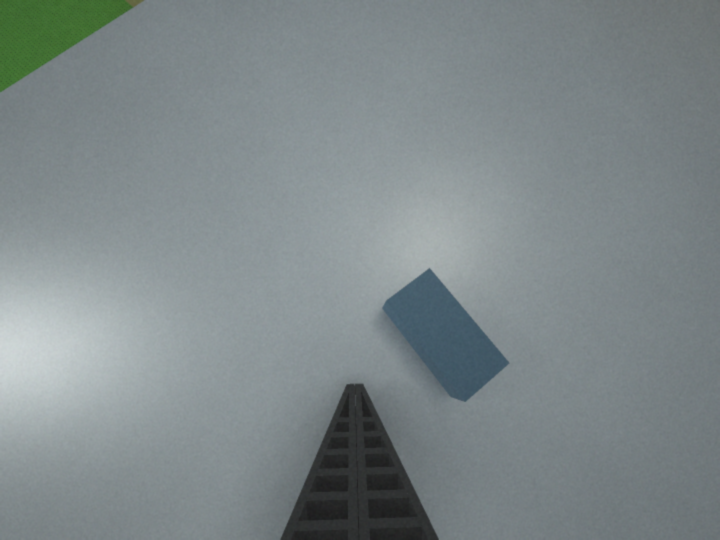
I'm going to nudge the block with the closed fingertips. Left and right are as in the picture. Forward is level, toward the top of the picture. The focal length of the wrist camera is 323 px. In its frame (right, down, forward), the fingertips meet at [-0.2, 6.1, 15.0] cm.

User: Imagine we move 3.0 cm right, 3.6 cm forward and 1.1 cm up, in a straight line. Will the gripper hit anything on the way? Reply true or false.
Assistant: true

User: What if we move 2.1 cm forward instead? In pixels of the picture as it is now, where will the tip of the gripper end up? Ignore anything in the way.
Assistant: [355, 354]

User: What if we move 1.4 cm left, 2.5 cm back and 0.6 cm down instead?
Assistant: [323, 458]

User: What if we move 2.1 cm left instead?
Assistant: [310, 400]
